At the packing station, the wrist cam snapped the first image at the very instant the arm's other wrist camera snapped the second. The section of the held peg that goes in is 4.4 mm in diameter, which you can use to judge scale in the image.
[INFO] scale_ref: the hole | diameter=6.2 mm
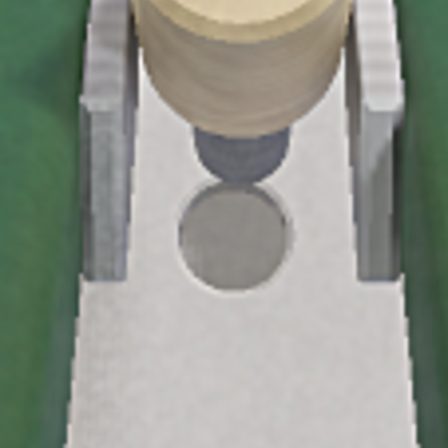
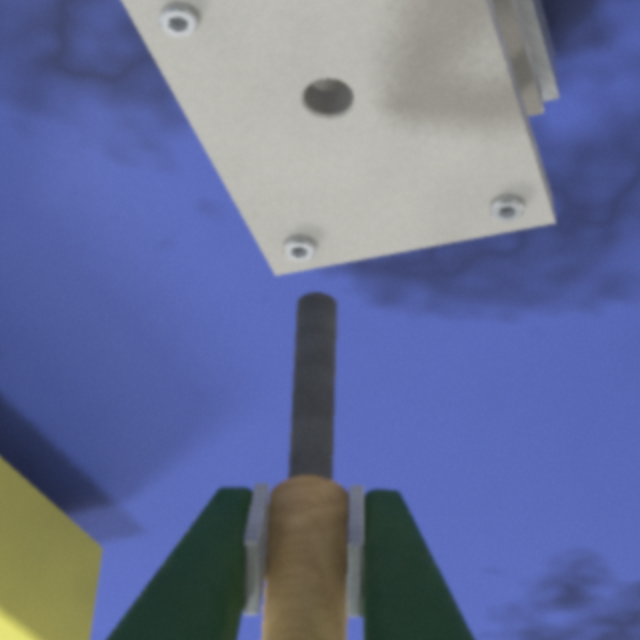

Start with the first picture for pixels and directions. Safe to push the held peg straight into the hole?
Yes. It's lined up and straight, so slide it straight in.
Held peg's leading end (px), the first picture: [241, 137]
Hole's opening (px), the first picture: [233, 235]
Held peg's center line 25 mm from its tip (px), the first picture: [241, 30]
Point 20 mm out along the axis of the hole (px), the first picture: [232, 182]
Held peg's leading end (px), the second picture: [317, 303]
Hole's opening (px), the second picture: [328, 98]
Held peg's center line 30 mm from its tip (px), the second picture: [307, 551]
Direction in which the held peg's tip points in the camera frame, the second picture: [0.03, -0.76, 0.65]
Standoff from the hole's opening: 31.7 mm
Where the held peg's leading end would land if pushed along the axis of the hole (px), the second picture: [324, 100]
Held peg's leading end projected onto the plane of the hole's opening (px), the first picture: [241, 229]
